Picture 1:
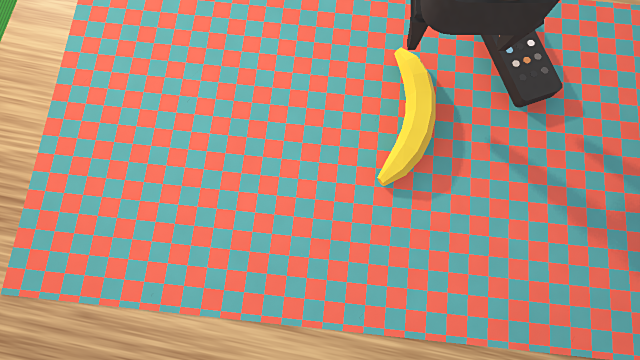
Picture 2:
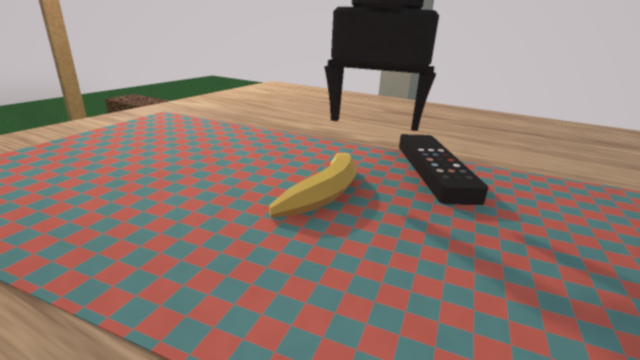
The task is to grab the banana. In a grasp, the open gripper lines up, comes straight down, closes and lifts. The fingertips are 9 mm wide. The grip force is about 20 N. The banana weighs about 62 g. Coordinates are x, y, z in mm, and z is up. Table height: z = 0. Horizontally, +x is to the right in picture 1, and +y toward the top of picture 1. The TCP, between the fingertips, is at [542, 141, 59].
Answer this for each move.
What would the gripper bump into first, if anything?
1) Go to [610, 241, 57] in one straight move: Nothing
